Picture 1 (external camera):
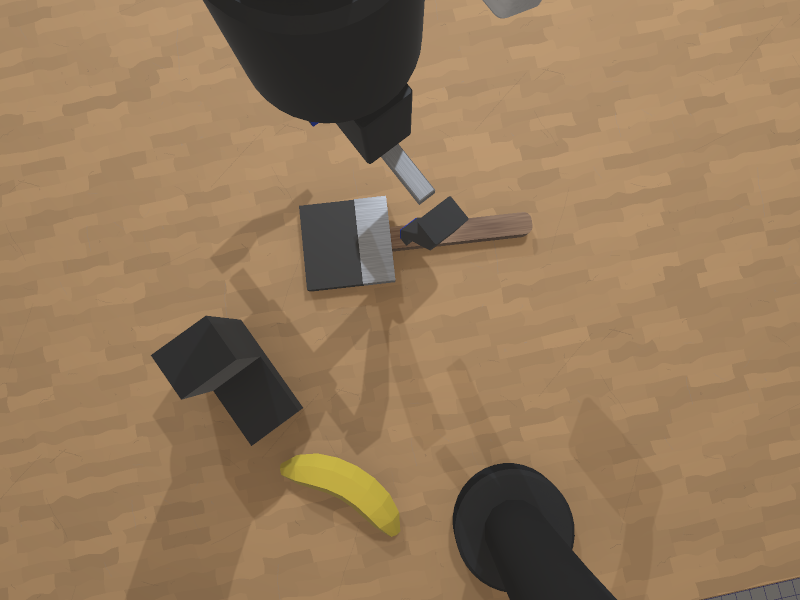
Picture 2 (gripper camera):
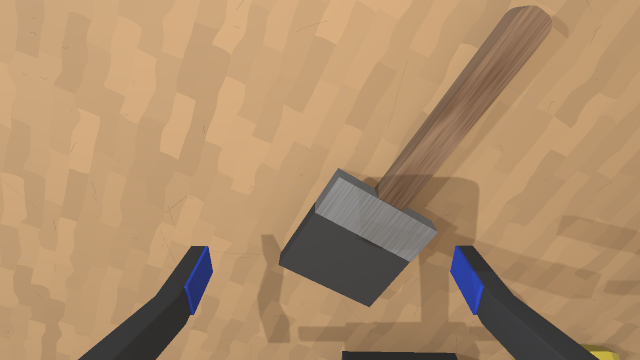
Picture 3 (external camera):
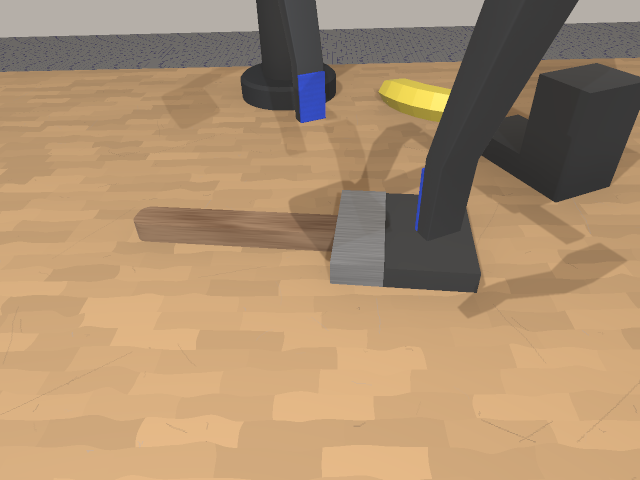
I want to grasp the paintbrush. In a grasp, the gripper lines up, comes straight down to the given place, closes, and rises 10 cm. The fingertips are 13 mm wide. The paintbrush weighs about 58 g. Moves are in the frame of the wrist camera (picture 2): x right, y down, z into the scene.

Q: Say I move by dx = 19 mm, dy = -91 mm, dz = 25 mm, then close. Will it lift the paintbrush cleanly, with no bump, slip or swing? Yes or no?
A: No
